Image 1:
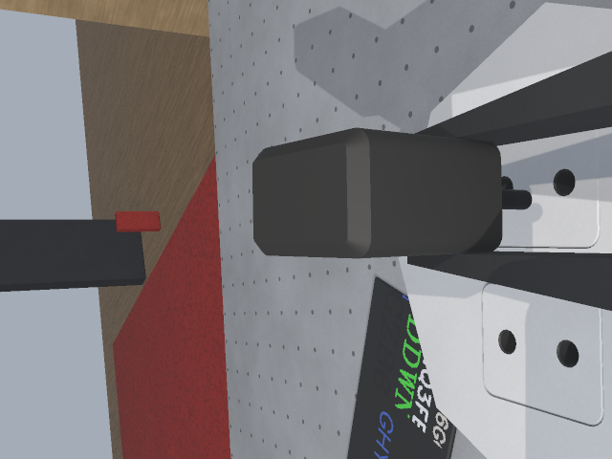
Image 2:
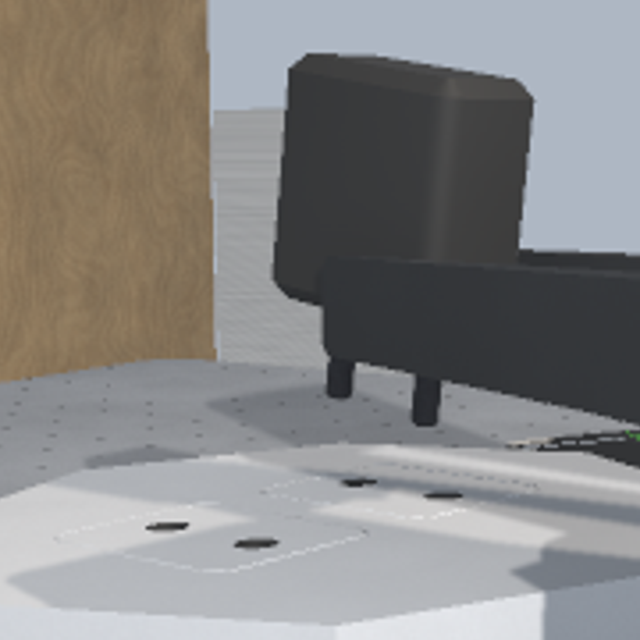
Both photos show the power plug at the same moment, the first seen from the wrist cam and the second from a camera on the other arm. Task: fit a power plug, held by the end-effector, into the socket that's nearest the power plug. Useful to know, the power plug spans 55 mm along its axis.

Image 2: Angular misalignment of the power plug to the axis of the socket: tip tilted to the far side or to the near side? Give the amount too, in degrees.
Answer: Far side, 6.0 deg
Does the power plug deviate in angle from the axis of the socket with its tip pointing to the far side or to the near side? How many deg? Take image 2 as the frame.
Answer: Far side, 6.0 deg
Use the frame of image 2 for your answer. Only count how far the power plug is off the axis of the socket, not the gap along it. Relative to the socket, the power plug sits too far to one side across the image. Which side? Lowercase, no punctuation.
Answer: left
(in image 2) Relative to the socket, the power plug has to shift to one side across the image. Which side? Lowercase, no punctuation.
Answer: right
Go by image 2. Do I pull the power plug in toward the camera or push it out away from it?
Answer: Push it out away from the camera, 3 mm.
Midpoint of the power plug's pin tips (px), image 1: x=490, y=202
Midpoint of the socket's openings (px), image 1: x=532, y=185
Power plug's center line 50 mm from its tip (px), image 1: x=318, y=198
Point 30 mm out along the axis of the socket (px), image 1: x=434, y=182
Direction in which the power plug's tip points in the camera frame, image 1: [0.81, -0.01, 0.58]
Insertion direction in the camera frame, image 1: [0.89, -0.01, 0.46]
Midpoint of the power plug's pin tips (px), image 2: x=380, y=410
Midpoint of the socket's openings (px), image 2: x=400, y=489
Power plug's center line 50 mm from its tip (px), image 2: x=409, y=100
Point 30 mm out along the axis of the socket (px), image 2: x=397, y=306
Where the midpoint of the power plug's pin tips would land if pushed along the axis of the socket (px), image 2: x=381, y=493
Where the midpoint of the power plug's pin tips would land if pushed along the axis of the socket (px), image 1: x=532, y=202
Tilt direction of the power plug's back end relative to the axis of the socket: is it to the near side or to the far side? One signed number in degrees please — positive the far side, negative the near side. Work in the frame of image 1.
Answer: -8.4
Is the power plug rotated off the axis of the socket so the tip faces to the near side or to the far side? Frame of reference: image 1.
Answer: Far side
